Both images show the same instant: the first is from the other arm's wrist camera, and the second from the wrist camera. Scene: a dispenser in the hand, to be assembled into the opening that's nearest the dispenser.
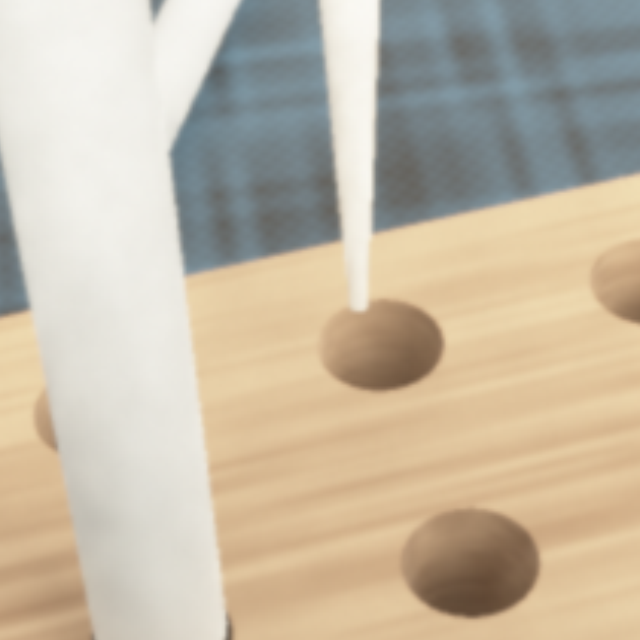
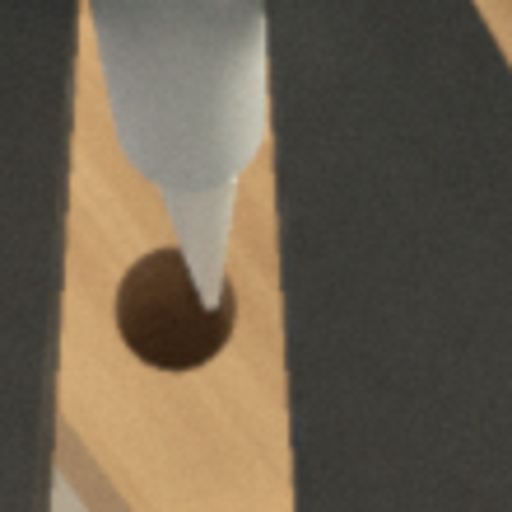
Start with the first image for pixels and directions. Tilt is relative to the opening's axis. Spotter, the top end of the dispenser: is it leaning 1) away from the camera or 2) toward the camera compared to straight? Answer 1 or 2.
1
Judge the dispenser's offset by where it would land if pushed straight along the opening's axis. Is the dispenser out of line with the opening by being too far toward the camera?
Yes
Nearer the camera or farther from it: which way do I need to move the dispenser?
Farther from it.
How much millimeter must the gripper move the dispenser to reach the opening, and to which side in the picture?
1.5 mm to the right
